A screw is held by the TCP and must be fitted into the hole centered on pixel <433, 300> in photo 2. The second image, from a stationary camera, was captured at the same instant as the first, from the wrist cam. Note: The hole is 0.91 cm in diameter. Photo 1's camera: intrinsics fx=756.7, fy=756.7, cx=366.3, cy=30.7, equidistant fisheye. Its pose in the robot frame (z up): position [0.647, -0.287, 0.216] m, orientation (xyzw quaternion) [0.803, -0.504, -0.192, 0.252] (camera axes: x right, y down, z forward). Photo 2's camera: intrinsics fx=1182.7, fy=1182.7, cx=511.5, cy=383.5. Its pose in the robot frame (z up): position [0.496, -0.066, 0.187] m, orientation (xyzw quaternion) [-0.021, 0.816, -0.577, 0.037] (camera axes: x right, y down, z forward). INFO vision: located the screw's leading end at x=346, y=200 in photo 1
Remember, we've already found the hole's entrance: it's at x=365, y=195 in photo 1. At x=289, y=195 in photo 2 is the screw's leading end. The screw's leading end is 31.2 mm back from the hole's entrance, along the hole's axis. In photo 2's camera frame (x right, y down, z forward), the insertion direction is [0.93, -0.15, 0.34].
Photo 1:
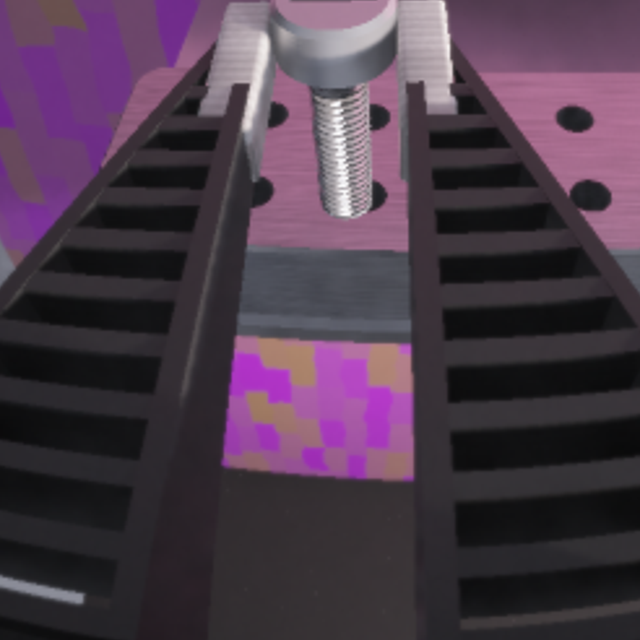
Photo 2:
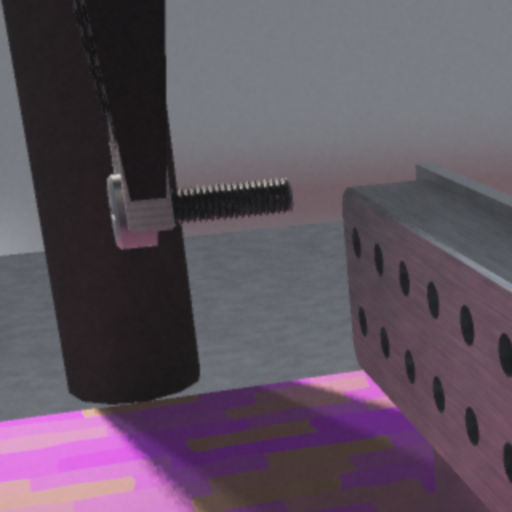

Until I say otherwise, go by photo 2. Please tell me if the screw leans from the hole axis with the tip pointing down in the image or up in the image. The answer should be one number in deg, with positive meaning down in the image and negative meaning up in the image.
0
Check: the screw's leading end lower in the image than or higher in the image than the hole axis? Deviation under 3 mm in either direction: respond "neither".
higher
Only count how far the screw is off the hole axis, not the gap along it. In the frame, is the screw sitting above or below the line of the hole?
Above
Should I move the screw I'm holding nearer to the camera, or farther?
I should move it farther.
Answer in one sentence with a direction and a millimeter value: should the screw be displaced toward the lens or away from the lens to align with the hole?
It should be displaced 6.6 mm away from the lens.
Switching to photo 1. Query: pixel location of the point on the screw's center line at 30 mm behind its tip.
x=335, y=41
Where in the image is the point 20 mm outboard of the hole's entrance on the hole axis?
x=362, y=125
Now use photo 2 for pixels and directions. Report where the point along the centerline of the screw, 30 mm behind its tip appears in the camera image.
x=146, y=209
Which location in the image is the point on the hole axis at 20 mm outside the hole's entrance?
x=349, y=311
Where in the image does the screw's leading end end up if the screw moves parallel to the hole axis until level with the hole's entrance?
x=426, y=181
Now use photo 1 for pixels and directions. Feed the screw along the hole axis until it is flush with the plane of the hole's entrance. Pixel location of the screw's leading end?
x=354, y=310
